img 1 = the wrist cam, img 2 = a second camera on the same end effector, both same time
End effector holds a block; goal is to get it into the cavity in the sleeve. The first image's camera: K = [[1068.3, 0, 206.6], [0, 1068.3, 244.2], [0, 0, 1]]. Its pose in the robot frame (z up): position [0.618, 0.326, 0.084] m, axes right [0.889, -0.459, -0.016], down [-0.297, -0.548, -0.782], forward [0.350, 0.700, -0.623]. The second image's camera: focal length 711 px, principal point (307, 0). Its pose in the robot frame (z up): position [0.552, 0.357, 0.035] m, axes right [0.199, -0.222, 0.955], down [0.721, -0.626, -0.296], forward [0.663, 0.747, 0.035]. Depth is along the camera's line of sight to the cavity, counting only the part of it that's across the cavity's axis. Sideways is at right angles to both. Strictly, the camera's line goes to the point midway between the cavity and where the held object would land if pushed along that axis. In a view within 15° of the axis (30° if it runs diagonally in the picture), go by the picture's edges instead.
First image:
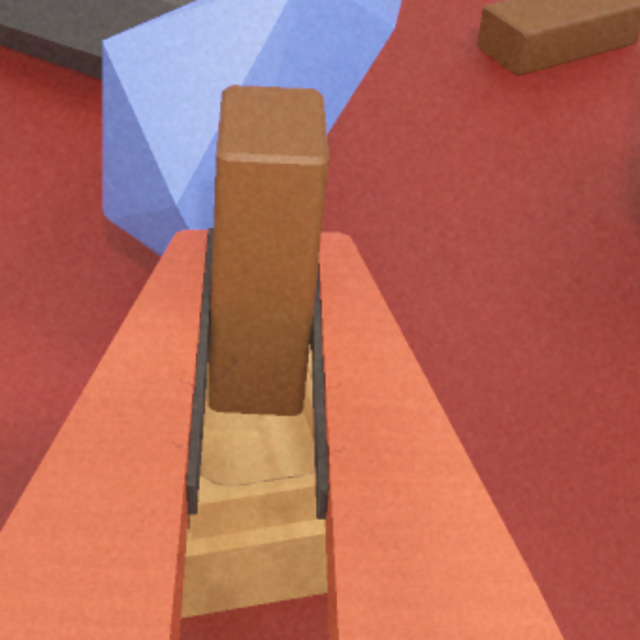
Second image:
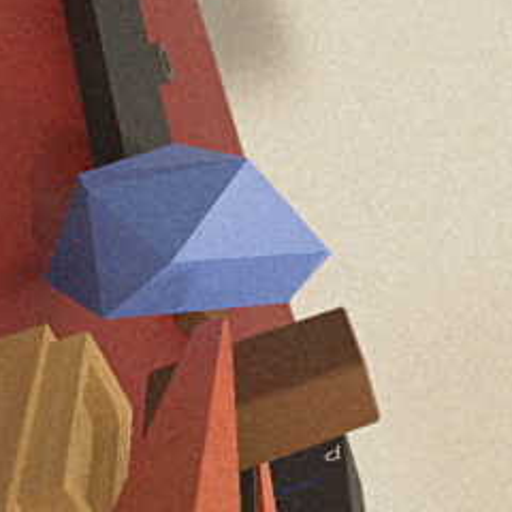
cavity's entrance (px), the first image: (252, 409)
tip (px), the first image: (256, 371)
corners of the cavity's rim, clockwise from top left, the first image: (179, 361), (292, 345), (334, 462), (207, 482)
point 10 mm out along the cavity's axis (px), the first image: (253, 347)
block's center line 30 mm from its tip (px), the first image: (272, 130)
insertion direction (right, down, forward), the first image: [0.02, 0.78, 0.62]
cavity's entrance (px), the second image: (104, 440)
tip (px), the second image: (154, 432)
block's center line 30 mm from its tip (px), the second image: (354, 362)
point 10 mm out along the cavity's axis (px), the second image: (171, 418)
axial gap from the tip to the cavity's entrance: 7 mm
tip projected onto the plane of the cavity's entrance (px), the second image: (103, 449)
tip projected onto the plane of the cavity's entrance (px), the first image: (255, 417)
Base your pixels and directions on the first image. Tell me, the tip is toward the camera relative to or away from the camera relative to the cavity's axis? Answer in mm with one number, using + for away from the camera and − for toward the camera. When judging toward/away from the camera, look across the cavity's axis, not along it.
-1
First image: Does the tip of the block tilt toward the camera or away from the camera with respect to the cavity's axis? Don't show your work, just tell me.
toward
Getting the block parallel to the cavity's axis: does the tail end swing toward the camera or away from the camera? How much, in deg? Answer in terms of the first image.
toward, 4.2°
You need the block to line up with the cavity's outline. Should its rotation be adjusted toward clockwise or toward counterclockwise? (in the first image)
It should be adjusted toward counterclockwise.
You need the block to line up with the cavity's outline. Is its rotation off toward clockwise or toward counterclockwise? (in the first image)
It's off toward clockwise.
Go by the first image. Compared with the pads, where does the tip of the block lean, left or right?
left
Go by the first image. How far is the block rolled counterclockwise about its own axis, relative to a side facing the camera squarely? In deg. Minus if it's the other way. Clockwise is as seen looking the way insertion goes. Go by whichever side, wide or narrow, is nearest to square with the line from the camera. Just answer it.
+1.6
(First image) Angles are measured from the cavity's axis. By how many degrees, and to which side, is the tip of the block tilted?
2.1° to the left
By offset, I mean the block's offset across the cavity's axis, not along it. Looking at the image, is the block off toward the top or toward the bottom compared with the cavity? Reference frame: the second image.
It's off toward the bottom of the image.
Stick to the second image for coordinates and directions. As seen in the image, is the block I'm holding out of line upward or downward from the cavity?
downward
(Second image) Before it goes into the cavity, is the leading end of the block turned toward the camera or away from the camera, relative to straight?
toward
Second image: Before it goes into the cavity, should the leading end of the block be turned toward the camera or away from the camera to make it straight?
away
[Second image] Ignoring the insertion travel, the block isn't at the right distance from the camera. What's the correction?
Move it farther from the camera.
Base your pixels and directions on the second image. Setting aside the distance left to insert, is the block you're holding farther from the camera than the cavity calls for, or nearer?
Nearer
